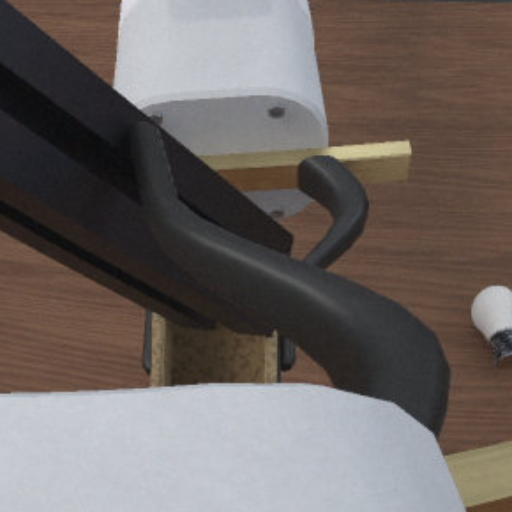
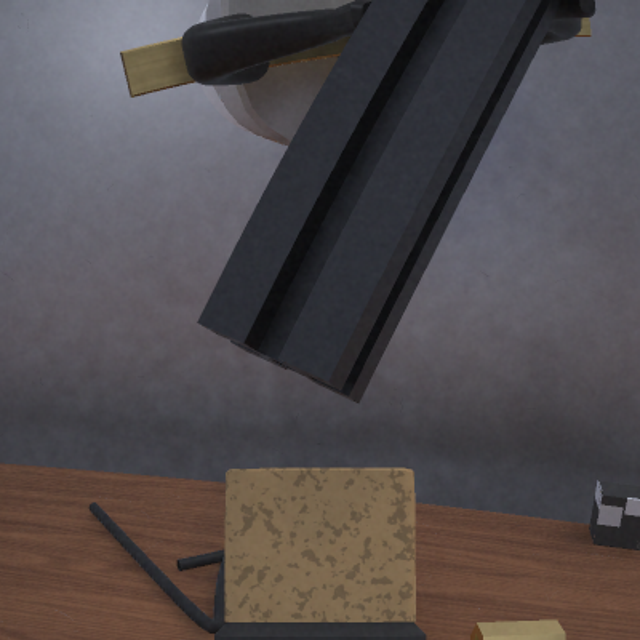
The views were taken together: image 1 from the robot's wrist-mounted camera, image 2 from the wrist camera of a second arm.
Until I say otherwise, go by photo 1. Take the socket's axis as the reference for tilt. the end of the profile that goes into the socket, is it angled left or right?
right
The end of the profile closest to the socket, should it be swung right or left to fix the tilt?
It should be swung left.
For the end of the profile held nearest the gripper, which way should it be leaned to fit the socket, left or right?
right
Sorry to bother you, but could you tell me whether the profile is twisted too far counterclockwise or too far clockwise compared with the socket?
Clockwise
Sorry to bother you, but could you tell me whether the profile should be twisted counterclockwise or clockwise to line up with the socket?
Counterclockwise
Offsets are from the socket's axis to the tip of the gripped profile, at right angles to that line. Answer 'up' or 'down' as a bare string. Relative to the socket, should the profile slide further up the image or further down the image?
down
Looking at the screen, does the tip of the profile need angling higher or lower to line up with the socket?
Higher
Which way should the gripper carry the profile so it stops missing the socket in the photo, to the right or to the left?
It should carry it to the left.
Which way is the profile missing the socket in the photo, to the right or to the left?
It's missing it to the right.
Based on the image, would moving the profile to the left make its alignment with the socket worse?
No
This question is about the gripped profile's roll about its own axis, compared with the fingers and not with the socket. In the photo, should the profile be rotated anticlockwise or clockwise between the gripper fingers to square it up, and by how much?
It should be rotated 24.2° anticlockwise between the fingers.
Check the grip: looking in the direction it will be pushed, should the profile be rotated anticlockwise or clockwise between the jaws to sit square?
It should be rotated anticlockwise between the jaws.
